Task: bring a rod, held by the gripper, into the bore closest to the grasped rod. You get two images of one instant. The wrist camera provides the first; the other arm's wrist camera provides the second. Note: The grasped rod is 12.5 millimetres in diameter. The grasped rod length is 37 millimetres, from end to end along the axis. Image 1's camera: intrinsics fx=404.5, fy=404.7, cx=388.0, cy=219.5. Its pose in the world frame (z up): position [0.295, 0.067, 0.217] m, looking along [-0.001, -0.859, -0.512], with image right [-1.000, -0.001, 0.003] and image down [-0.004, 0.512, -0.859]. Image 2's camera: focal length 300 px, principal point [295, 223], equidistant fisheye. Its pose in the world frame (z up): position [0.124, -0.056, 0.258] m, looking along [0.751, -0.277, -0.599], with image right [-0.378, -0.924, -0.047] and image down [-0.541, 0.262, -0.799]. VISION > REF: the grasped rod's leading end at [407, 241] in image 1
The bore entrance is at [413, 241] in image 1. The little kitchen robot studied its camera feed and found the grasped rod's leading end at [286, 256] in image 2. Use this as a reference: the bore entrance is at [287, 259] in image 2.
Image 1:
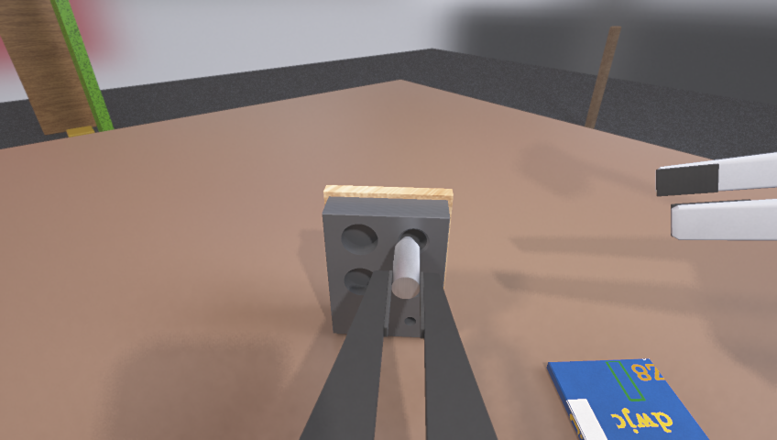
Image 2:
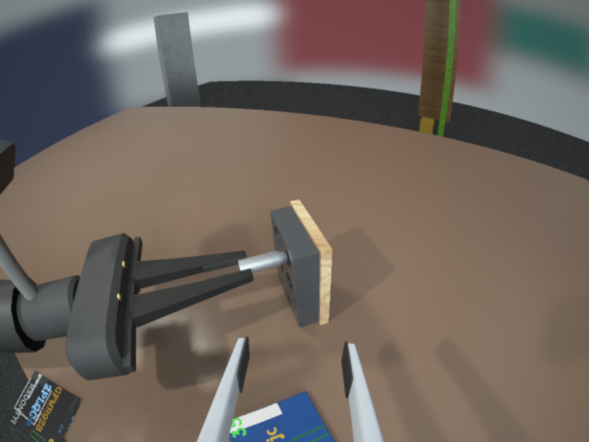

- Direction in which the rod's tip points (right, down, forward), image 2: [0.95, -0.23, 0.23]
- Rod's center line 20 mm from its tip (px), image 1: [406, 265]
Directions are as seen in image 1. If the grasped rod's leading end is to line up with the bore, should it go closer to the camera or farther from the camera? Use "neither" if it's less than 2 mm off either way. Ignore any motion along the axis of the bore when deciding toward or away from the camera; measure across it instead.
neither
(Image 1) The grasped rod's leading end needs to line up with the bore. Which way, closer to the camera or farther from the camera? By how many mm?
0.2 mm farther
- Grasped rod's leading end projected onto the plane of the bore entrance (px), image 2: [286, 256]
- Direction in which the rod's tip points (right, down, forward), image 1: [0.06, -0.51, 0.86]
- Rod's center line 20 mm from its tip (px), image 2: [261, 262]
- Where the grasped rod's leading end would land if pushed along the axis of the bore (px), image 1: [407, 241]
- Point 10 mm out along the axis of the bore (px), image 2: [275, 262]
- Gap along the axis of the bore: 0.2 mm
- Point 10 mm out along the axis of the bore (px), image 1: [413, 253]
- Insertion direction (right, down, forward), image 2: [0.95, -0.23, 0.23]
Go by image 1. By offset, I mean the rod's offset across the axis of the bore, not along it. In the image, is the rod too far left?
Yes
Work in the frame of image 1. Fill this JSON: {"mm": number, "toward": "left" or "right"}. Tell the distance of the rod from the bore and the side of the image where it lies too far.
{"mm": 3.2, "toward": "left"}
